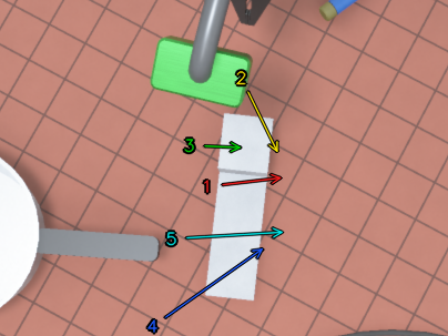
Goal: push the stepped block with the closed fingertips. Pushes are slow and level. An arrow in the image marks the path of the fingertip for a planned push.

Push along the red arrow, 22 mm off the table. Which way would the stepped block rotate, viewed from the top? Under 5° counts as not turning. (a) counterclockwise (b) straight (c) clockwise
b
